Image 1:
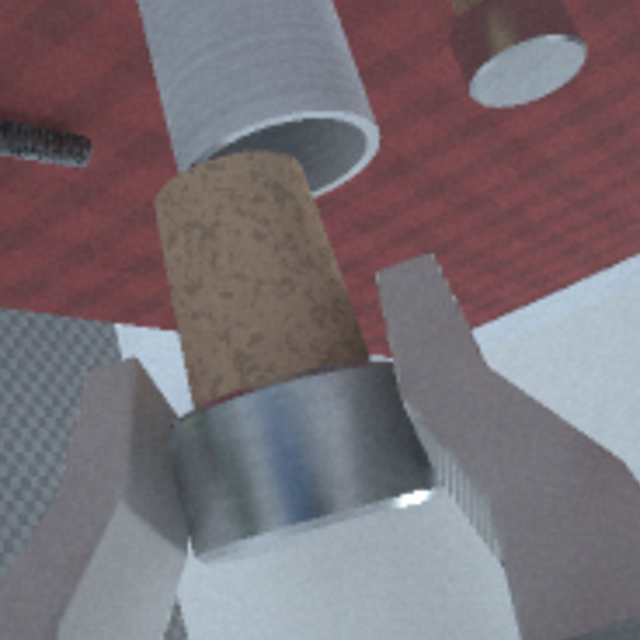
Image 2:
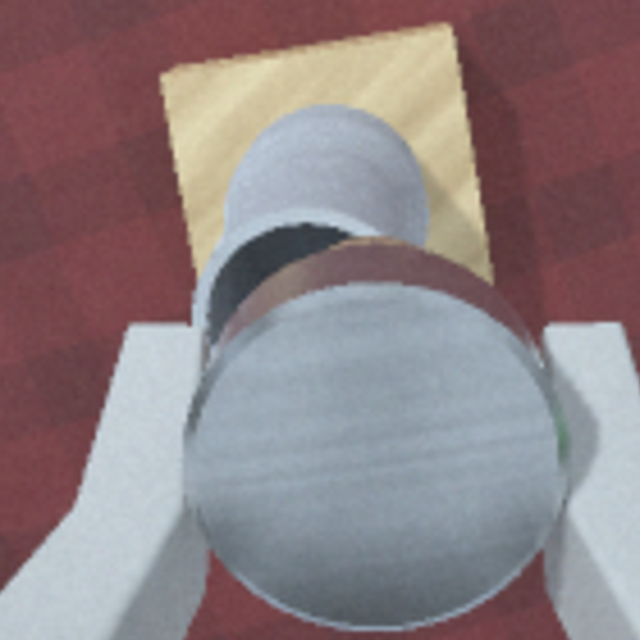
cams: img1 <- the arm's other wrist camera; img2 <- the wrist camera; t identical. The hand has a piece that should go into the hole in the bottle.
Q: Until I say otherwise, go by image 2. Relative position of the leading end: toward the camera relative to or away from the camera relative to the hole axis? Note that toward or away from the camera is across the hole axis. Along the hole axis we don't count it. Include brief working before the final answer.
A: Image 2: leading end at [375, 320], hole at [307, 320]
Image 1: leading end at [228, 189], hole at [282, 165]
Let g be the gap along the axis, d the offset away from image 2's camera, and s the offset to the right in image 2
s ≈ 7.7 mm
In image 2 it looks -1.4 mm out along the axis: 0.29 g + 0.95 d - 0.09 s = -1.4
In image 1 it looks 0.9 mm out along the axis: 0.9 g - 0.43 d + 0.03 s = 0.9
Solving: g = 0.3 mm, d = -0.8 mm
So: toward
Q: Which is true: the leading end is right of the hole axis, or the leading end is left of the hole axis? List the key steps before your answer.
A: Leading end at [375, 320], hole at [307, 320]
Gap along the axis ≈ 0.3 mm
Pushed straight in, it lands at [375, 319]
Its miss has a component of 67.3 px right
Scale that way ≈ 8.79 px/mm
Offset = 67.3 / 8.79 = 7.7 mm
So: right
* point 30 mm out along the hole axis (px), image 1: [346, 384]
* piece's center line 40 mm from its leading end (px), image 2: [375, 445]
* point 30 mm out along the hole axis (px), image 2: [290, 411]
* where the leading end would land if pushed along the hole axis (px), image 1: [228, 187]
